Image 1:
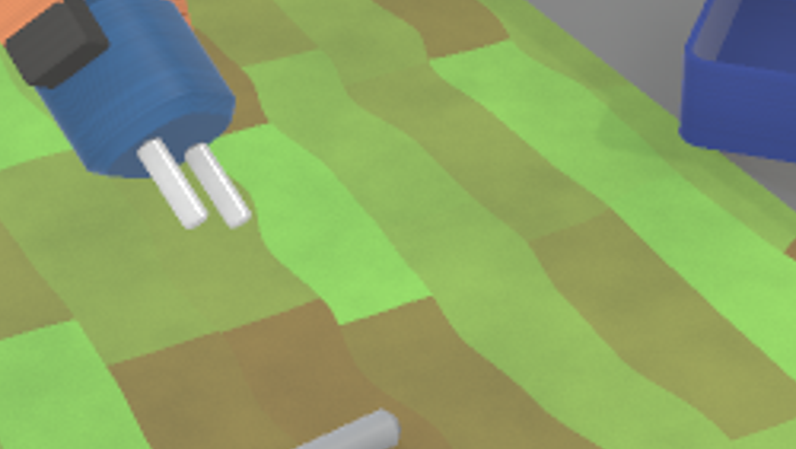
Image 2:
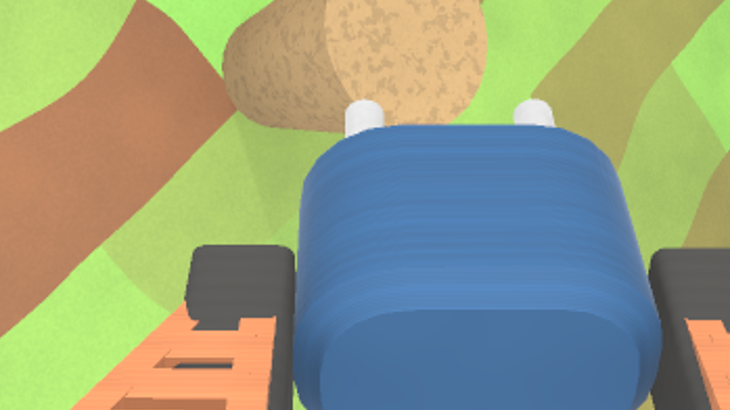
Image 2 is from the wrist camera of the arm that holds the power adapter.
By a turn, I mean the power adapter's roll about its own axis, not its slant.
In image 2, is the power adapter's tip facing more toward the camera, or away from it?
away
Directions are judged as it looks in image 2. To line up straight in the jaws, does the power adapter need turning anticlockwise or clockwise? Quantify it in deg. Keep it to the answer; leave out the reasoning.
0°
